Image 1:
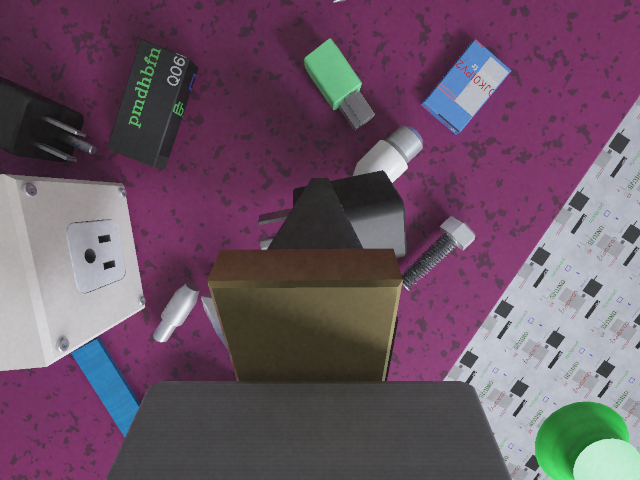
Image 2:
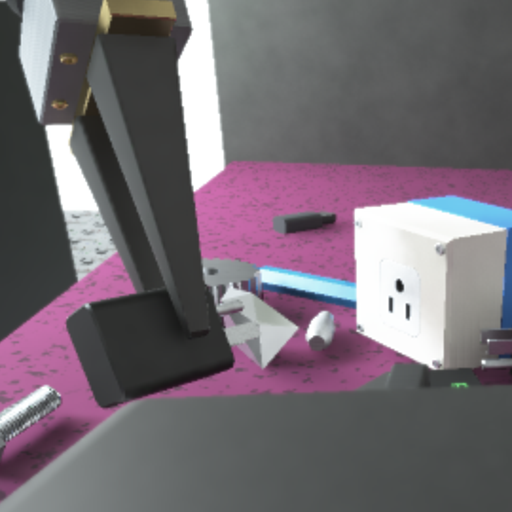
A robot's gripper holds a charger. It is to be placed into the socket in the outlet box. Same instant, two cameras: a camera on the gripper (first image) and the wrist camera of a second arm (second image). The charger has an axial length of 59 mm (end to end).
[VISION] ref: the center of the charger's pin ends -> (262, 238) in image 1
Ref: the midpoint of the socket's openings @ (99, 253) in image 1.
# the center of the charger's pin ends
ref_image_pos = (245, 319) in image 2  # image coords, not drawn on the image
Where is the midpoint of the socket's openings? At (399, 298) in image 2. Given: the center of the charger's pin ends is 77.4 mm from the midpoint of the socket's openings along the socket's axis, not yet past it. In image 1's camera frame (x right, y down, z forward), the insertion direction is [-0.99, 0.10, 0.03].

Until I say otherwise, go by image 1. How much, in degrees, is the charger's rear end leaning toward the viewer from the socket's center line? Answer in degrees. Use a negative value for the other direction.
0.7

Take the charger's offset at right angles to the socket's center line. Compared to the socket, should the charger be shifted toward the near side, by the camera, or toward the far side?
Toward the far side, 6 mm.

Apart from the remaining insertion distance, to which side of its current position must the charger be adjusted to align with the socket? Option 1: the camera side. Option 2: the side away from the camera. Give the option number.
2

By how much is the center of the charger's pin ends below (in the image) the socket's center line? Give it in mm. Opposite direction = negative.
0

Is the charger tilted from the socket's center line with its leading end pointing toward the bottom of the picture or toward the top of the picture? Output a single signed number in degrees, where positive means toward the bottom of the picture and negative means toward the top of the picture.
5.7

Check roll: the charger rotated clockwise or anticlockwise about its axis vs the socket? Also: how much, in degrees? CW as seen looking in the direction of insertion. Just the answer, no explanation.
27.9° anticlockwise

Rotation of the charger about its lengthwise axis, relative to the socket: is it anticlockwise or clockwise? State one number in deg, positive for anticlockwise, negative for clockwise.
27.9
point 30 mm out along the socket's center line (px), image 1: (162, 247)
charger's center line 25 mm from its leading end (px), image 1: (317, 226)
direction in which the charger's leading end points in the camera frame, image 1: [-0.98, 0.20, 0.04]
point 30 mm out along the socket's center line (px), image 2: (346, 310)
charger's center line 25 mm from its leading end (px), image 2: (186, 334)
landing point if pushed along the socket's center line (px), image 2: (399, 286)
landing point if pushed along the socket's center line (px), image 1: (90, 255)
